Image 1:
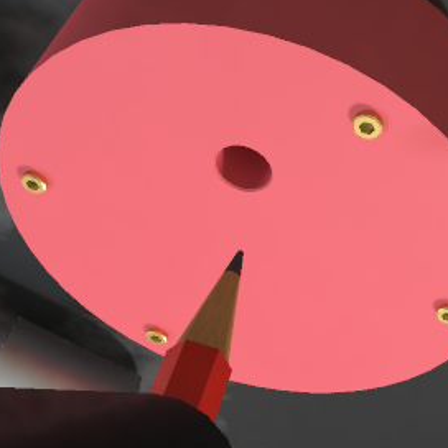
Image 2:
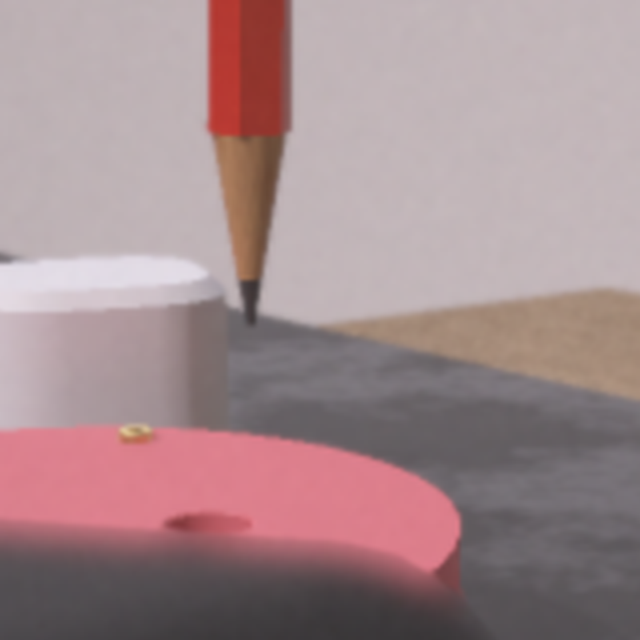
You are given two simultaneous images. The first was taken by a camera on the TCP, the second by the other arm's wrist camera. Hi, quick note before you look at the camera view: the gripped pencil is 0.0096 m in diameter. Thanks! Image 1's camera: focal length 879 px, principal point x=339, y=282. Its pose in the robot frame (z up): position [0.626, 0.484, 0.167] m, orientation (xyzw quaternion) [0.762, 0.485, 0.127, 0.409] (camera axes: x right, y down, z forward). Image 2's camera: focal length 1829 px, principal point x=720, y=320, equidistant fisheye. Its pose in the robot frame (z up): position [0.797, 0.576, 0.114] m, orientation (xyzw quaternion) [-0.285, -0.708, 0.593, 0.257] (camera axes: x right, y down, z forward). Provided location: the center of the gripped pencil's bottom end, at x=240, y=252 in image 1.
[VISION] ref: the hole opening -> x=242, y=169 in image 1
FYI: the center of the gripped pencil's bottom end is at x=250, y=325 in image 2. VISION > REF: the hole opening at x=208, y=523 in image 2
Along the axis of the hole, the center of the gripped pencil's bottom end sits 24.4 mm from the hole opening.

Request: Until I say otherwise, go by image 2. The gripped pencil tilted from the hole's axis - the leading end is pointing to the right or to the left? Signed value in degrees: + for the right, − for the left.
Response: 0.0
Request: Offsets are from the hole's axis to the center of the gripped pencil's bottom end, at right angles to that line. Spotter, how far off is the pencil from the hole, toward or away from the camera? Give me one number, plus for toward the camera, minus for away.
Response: +7 mm
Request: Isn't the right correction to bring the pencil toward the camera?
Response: No
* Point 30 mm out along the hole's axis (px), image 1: x=190, y=295
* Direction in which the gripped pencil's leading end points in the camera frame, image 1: [0.20, -0.75, 0.63]
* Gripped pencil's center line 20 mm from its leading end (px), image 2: x=249, y=142
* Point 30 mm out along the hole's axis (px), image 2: x=201, y=265
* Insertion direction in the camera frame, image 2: [-0.03, 0.99, 0.17]
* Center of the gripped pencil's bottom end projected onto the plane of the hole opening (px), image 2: x=256, y=539
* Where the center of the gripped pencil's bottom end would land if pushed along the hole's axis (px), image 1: x=279, y=150
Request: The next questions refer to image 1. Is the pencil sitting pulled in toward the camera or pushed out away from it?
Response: Pulled in toward the camera, 8 mm.
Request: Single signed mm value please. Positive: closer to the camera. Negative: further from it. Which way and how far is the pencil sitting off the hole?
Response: 8
